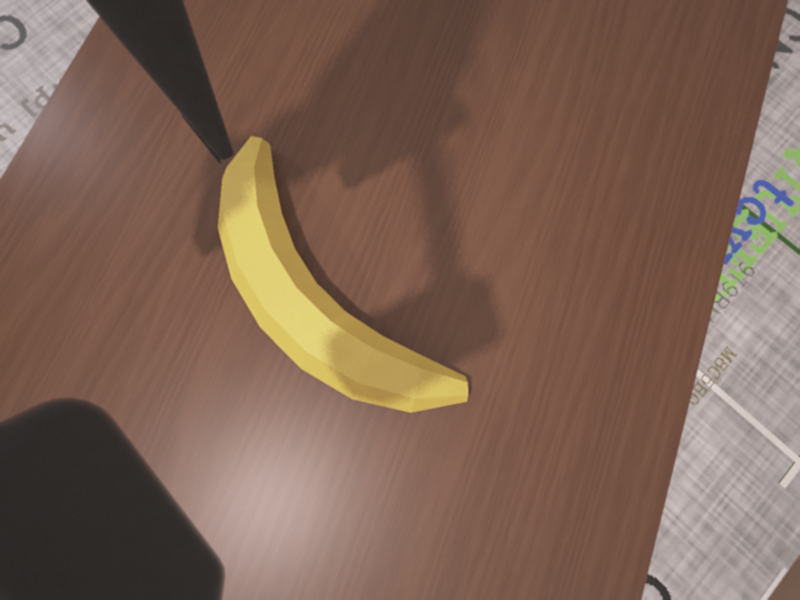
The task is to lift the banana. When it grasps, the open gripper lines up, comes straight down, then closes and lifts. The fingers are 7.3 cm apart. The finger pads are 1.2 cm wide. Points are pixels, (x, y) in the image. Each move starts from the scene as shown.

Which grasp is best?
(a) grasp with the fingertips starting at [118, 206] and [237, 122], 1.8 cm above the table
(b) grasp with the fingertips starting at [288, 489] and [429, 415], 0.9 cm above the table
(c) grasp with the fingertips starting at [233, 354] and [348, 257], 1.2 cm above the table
(c)

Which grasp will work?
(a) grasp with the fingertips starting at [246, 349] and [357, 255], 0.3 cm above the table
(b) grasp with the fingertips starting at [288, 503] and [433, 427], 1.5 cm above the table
(a)

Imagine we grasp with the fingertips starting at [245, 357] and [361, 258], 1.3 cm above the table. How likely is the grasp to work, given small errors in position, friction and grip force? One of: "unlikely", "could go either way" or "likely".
could go either way
